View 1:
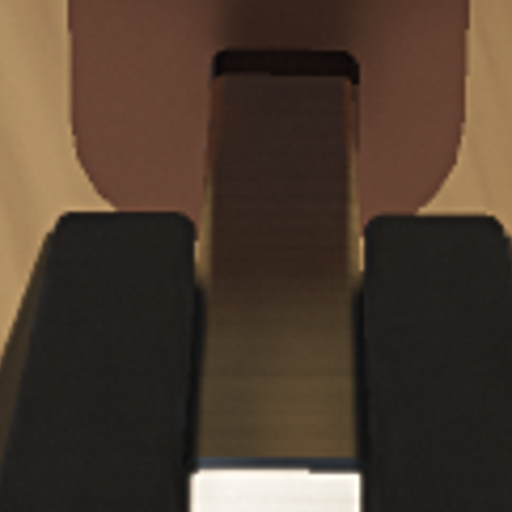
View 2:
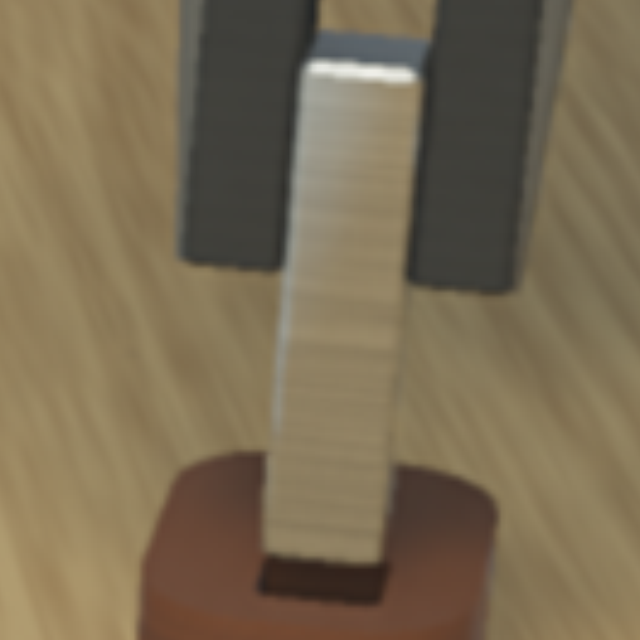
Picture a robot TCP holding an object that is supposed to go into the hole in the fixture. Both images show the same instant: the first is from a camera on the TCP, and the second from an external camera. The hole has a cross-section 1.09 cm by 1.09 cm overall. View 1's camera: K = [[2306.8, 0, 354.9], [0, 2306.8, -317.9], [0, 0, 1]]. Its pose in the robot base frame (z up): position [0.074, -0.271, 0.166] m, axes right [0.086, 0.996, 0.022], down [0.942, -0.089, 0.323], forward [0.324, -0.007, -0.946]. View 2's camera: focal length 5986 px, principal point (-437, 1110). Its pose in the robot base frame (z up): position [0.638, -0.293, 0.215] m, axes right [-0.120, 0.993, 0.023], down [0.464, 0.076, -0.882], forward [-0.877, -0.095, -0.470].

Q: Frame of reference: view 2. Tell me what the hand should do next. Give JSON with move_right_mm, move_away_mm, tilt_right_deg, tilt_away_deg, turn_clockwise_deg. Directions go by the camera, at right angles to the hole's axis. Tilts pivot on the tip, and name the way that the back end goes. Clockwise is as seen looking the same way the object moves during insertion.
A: {"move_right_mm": 0.1, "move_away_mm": -0.3, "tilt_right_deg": 0, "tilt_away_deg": 0, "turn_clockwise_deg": 0}

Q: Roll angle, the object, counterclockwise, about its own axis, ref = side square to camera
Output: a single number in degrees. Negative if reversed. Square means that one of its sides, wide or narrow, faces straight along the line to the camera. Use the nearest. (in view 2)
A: -5
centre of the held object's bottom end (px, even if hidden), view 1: (281, 134)
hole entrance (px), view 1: (283, 115)
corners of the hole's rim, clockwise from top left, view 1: (210, 48), (359, 50), (355, 180), (209, 179)
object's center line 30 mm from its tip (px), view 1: (277, 388)
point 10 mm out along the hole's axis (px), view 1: (282, 187)
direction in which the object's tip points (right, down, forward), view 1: [-0.02, -0.32, 0.95]
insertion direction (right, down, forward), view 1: [-0.02, -0.32, 0.95]
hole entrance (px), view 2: (323, 577)
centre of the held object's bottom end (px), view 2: (325, 542)
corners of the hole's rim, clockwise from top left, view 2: (268, 547), (393, 561), (379, 608), (252, 594)
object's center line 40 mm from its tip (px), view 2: (365, 92)
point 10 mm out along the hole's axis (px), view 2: (333, 469)
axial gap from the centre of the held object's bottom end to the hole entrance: 3.2 mm
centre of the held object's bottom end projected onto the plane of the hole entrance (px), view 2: (322, 576)
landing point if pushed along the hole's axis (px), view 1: (281, 112)

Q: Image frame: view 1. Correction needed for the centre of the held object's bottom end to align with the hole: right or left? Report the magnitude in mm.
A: right, 0.1 mm

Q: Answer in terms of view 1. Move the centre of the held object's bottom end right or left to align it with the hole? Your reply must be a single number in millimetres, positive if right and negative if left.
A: 0.1
